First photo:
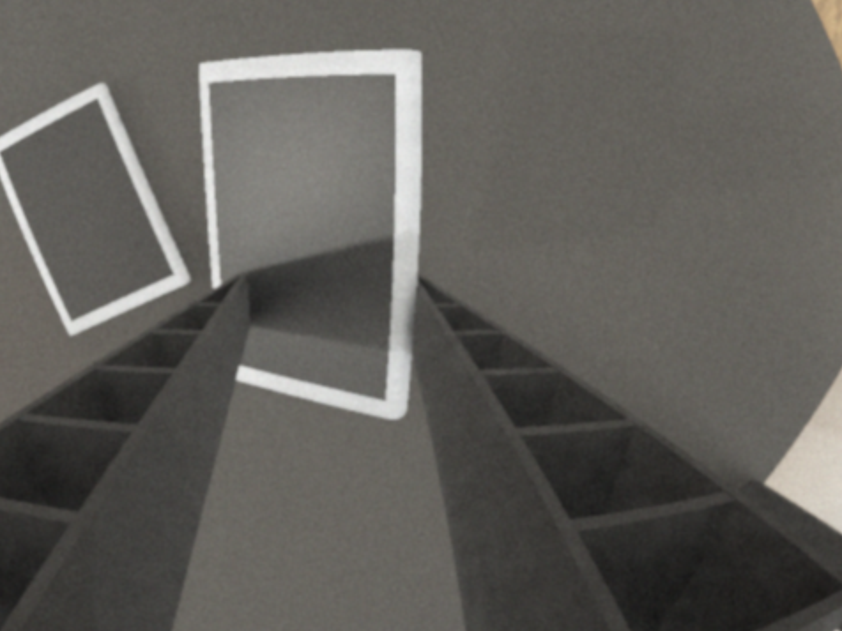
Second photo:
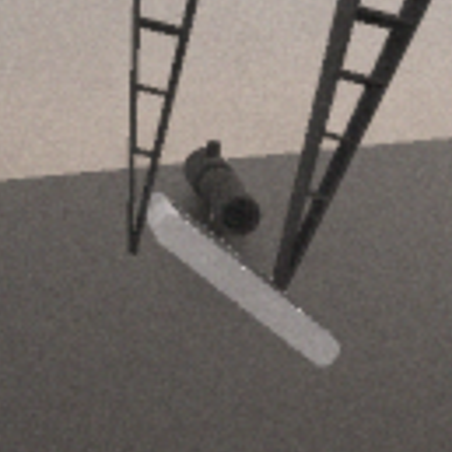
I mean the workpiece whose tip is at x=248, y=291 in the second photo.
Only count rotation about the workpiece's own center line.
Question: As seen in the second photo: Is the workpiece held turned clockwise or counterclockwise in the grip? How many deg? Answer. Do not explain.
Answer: Clockwise, 24 degrees
